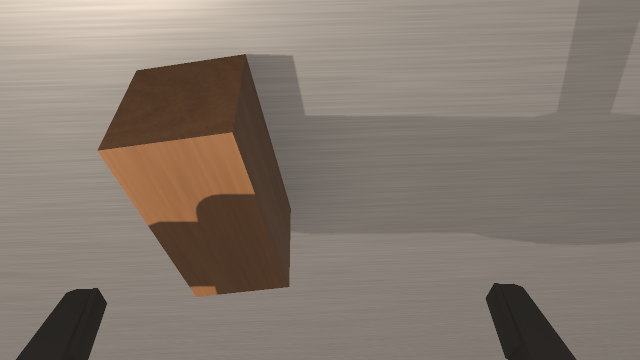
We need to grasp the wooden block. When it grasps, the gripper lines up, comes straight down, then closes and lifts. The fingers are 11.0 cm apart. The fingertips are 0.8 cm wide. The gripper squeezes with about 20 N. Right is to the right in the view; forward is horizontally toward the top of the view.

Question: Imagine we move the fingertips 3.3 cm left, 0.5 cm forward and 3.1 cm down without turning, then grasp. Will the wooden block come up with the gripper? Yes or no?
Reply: Yes

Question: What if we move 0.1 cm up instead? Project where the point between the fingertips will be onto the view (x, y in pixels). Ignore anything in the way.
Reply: (300, 295)

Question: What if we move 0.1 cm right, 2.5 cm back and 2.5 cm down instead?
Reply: (305, 267)

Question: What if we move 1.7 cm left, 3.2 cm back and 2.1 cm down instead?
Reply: (257, 288)

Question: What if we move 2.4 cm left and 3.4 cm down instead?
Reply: (227, 205)
